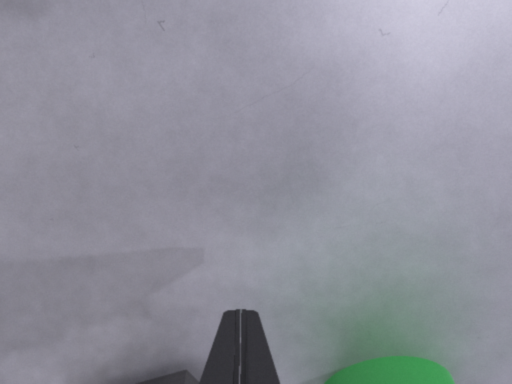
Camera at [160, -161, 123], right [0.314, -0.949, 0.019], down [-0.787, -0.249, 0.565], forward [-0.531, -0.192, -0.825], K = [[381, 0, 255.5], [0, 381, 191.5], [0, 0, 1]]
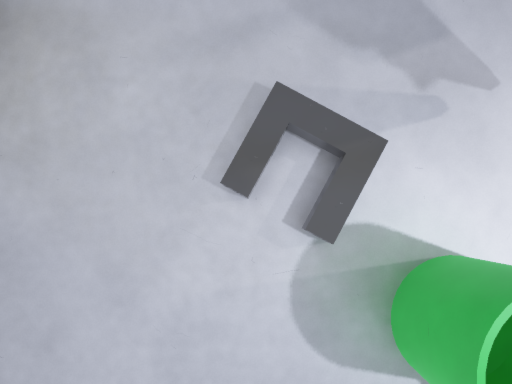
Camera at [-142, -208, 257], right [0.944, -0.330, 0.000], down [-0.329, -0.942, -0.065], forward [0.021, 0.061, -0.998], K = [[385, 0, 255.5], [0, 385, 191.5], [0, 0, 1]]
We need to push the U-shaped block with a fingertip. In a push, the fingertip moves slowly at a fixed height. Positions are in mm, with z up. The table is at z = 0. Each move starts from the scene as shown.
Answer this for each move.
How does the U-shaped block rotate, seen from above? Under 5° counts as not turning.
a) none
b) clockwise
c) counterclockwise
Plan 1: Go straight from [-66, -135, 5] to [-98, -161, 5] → c
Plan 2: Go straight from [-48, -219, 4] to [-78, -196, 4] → a
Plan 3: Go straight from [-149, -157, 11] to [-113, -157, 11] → b
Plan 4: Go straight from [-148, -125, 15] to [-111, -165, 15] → a
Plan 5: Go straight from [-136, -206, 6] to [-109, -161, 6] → b
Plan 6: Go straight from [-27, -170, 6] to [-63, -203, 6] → b
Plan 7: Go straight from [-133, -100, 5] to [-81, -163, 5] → b
